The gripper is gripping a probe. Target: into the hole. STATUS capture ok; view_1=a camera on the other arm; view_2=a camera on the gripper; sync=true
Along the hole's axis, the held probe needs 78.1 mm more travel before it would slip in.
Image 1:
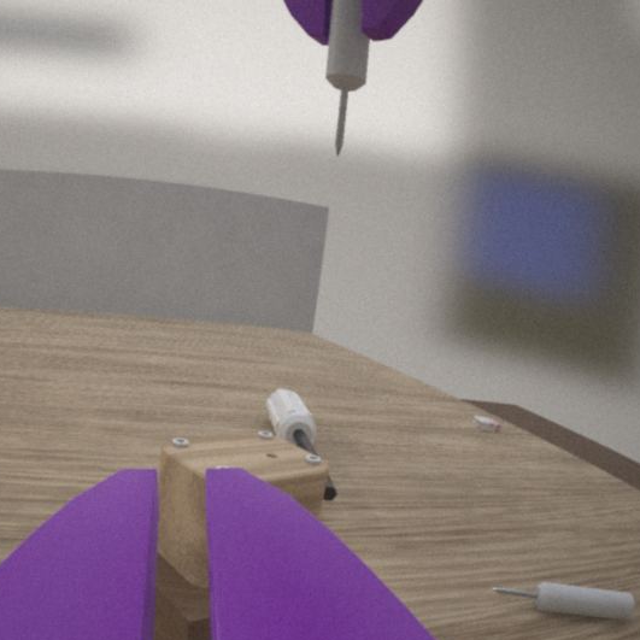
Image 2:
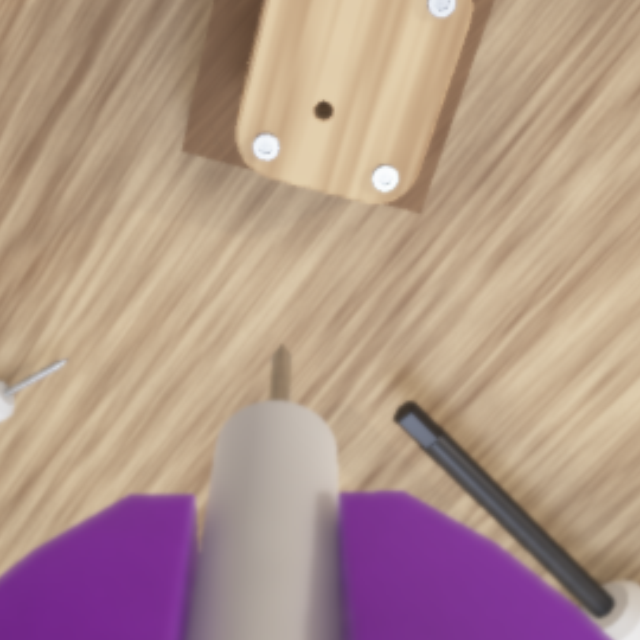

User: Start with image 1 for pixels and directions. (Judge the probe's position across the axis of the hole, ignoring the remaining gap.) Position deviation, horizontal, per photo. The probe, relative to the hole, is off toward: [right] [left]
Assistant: Right
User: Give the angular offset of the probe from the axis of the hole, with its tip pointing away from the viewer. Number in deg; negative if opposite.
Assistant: 1
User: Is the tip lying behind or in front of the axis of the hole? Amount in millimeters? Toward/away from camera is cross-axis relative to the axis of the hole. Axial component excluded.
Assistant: 1.2 mm in front
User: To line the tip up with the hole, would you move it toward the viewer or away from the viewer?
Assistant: away
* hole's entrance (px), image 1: [272, 455]
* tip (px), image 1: [337, 156]
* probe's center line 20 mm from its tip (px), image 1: [345, 81]
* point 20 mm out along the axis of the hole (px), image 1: [283, 381]
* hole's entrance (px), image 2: [323, 111]
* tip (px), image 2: [282, 344]
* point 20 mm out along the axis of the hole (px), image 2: [326, 148]
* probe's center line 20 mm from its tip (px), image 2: [276, 451]
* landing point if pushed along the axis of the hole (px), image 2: [287, 124]
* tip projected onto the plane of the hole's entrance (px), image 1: [294, 460]
